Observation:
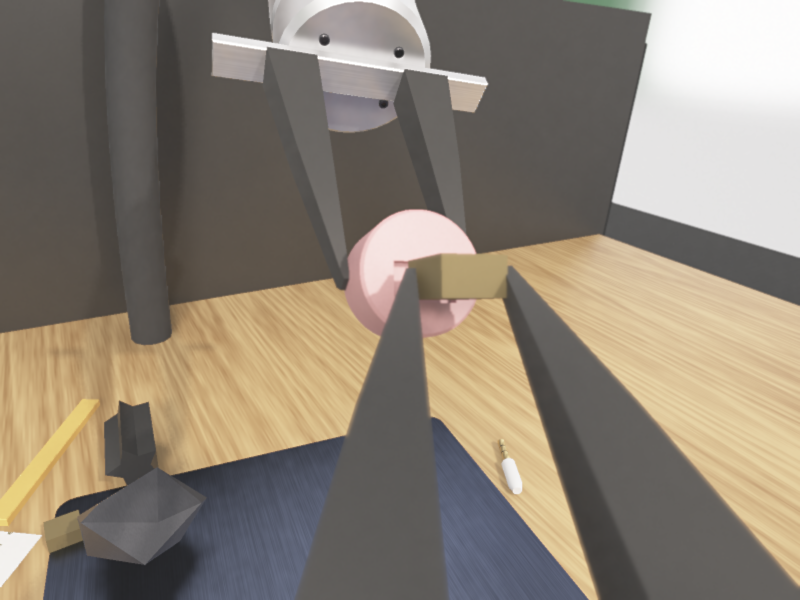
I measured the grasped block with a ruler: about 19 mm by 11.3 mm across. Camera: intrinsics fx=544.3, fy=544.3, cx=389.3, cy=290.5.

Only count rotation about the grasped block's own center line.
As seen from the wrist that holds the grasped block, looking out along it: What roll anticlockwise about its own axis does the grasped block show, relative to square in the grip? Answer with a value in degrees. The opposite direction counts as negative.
-1

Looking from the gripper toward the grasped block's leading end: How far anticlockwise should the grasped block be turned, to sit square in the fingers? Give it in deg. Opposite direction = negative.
1

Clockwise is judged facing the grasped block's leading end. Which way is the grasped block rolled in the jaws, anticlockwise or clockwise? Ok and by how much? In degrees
anticlockwise, 1°
